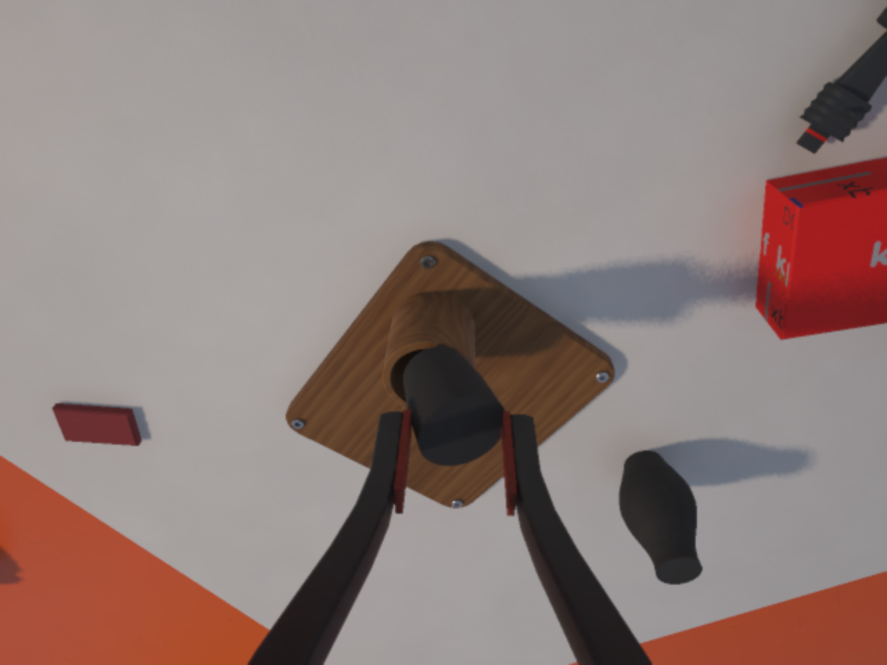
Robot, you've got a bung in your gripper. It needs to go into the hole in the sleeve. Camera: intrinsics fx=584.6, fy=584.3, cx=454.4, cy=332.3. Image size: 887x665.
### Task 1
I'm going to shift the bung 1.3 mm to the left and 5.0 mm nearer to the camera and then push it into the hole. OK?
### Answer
Not yet. That move goes the wrong way. Swing the bung's tail end 20° to the left, pivoting on its leading end. Shift the bung 1.3 mm to the left and 5.0 mm further from the camera. Then push it straight in.
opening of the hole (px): (428, 380)
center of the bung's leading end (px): (434, 372)
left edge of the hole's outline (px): (390, 377)
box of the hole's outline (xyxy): [390, 348, 467, 409]
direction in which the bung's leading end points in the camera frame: [-0.32, -0.55, 0.77]
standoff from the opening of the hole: 3.0 mm
